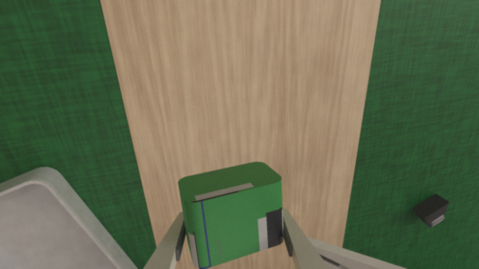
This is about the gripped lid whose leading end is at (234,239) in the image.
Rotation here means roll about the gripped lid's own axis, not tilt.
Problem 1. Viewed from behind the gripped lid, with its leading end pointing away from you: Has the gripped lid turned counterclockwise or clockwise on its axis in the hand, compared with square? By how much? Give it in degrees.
counterclockwise, 18°
